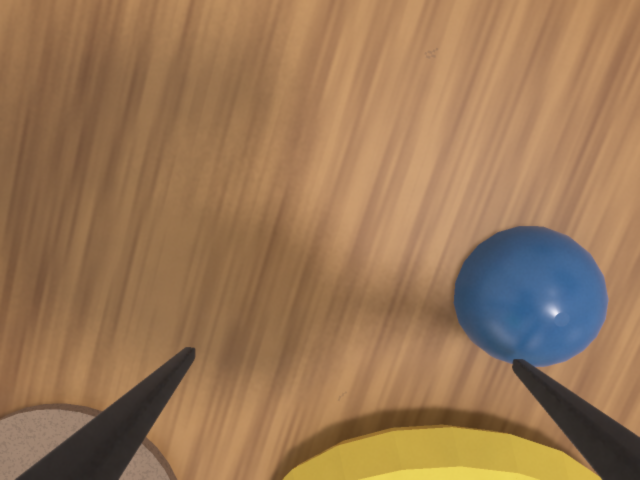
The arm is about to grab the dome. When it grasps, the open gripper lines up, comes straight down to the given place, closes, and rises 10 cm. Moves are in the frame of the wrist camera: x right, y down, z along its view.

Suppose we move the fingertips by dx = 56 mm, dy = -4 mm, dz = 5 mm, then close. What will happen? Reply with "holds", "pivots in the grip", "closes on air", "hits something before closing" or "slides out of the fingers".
slides out of the fingers
